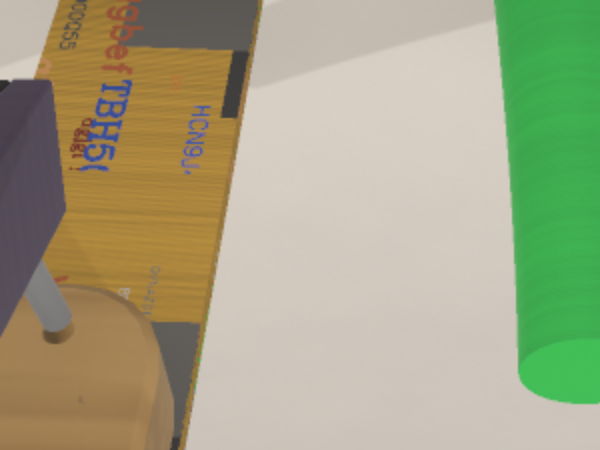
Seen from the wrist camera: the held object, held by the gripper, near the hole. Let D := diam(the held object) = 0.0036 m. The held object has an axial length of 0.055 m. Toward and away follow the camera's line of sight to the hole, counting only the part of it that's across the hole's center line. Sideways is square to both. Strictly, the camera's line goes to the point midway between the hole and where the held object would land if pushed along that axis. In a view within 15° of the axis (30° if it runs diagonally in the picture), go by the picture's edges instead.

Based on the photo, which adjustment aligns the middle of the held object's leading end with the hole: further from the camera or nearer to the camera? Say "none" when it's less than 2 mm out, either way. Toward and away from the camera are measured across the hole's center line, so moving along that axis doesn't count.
none
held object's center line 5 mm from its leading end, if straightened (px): (50, 299)
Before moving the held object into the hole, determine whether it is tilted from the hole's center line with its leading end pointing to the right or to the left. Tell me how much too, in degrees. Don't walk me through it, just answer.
right, 5°
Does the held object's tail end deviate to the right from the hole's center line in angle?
no
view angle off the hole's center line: 32°
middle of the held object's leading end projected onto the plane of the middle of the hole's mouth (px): (61, 330)
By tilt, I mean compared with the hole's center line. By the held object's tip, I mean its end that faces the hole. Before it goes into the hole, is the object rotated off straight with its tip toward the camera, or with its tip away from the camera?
It's rotated with its tip toward the camera.
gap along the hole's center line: 2.4 mm
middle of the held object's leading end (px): (57, 320)
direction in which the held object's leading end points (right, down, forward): [0.06, 0.71, 0.70]
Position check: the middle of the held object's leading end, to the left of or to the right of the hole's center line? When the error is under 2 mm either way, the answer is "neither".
neither
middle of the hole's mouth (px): (58, 329)
